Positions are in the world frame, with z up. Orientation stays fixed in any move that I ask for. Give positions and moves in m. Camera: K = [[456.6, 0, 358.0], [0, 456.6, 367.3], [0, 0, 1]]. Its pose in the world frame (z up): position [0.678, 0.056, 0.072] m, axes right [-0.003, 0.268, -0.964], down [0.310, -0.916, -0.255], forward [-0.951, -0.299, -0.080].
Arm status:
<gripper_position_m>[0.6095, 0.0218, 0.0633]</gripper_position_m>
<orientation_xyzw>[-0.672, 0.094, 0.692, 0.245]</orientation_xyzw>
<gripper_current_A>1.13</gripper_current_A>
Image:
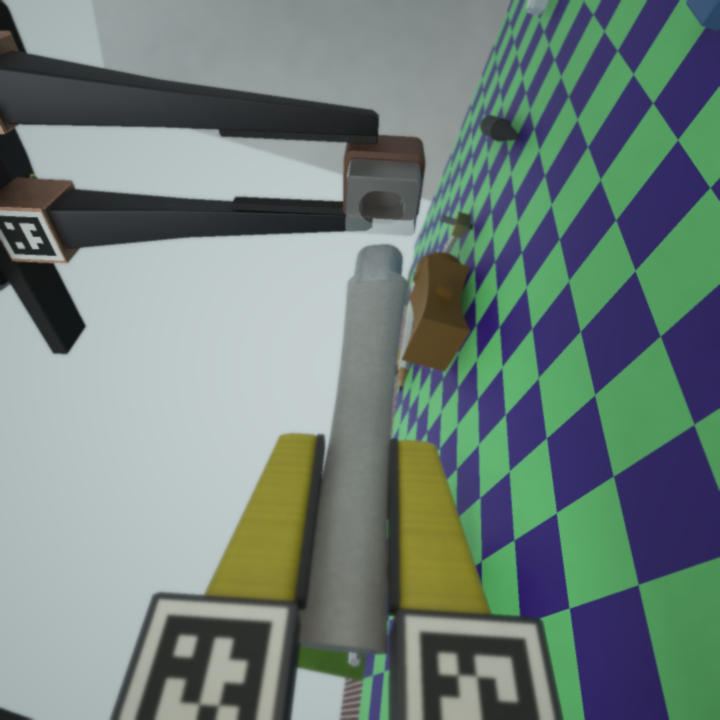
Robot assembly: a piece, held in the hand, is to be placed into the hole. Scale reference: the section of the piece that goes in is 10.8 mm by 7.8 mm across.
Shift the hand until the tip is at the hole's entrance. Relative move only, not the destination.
[-0.0073, 0.0107, 0.0023]
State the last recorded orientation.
[-0.672, 0.094, 0.692, 0.245]
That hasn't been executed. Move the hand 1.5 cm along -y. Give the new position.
[0.6095, 0.0068, 0.0633]
